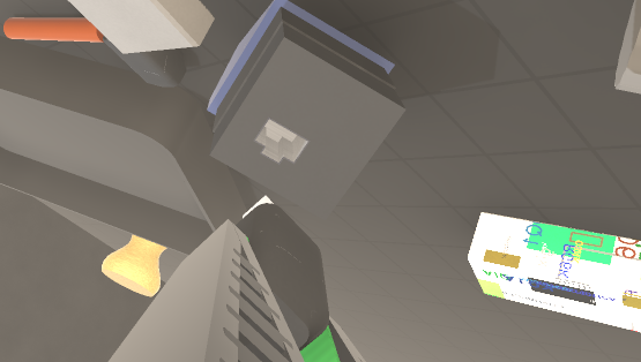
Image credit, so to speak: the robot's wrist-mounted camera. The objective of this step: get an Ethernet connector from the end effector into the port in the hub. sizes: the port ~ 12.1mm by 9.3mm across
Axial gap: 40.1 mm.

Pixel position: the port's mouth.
(281, 140)
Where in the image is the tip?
(273, 224)
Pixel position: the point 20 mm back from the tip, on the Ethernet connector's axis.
(270, 259)
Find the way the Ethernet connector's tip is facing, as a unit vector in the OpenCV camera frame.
[0.10, -0.18, 0.98]
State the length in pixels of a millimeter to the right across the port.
3.8
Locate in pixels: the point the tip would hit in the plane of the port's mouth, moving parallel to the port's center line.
(271, 153)
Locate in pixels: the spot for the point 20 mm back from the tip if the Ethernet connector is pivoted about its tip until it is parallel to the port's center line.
(273, 275)
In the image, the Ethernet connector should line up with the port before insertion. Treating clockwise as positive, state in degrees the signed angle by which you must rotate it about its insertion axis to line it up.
-15°
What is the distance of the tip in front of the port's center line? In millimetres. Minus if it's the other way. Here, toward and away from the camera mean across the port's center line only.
-4
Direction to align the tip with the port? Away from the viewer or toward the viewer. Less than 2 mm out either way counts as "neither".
Toward
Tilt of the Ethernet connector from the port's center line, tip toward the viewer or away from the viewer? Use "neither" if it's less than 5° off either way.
Away
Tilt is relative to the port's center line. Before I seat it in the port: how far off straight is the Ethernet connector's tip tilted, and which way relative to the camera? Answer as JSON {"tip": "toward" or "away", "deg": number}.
{"tip": "away", "deg": 9}
